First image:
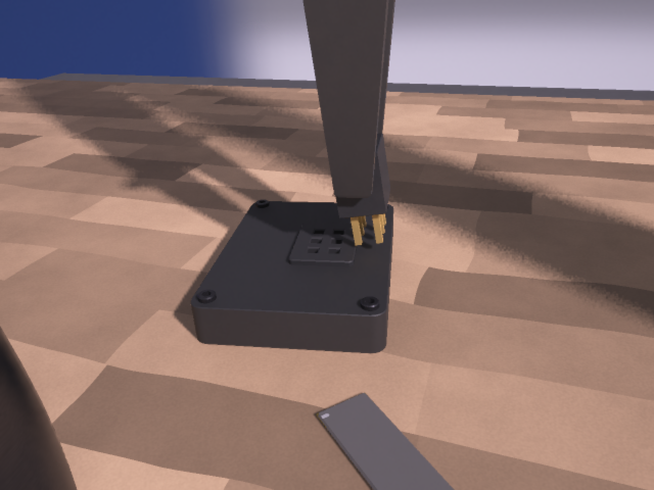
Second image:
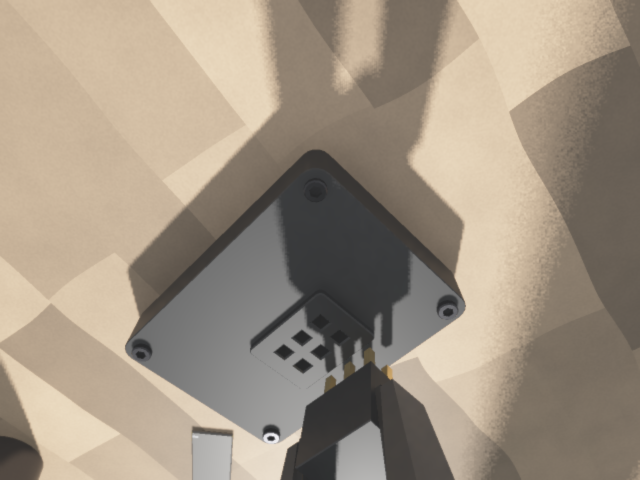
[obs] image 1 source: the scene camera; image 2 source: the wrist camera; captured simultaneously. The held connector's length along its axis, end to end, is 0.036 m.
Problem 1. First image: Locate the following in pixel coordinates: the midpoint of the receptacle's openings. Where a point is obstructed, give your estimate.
(326, 240)

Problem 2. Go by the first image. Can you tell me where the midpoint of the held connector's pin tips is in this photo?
(371, 233)

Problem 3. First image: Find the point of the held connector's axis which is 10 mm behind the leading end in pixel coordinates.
(367, 209)

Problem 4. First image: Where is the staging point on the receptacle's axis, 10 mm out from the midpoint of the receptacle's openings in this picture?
(325, 217)

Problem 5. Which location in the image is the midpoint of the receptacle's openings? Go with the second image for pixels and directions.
(311, 345)

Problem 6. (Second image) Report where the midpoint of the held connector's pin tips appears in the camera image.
(358, 374)

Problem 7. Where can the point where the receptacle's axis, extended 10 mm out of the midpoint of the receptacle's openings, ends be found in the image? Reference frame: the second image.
(310, 368)

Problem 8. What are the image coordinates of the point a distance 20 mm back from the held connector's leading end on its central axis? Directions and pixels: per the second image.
(356, 420)

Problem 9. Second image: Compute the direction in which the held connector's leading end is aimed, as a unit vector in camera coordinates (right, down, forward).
[0.10, -0.38, 0.92]

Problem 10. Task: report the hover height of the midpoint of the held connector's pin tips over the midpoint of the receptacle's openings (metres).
0.0020

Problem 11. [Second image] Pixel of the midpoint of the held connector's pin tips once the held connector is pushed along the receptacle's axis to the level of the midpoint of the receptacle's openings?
(358, 369)

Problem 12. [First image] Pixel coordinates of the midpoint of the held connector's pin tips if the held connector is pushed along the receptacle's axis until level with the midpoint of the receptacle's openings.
(371, 238)

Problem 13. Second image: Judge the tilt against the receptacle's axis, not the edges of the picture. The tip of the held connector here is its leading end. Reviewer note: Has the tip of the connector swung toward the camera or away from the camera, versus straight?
The tip has swung 7° away from the camera.

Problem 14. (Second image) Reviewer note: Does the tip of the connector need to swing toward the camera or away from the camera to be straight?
The tip needs to swing 7° toward the camera.

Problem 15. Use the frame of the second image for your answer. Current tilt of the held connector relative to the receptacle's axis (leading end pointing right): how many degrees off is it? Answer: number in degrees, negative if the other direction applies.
5

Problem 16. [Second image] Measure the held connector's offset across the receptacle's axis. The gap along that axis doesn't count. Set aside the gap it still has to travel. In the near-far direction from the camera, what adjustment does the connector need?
Move it nearer the camera.

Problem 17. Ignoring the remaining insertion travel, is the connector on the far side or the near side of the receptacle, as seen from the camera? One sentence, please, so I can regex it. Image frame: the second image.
It is on the far side.

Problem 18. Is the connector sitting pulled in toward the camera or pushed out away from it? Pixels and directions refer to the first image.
Pushed out away from the camera, 1.3 mm.

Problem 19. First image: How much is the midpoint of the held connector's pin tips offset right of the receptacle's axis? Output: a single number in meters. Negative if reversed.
0.0176

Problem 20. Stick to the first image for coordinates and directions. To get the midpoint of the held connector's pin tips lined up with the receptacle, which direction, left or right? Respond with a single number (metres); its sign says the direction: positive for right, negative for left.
-0.0176
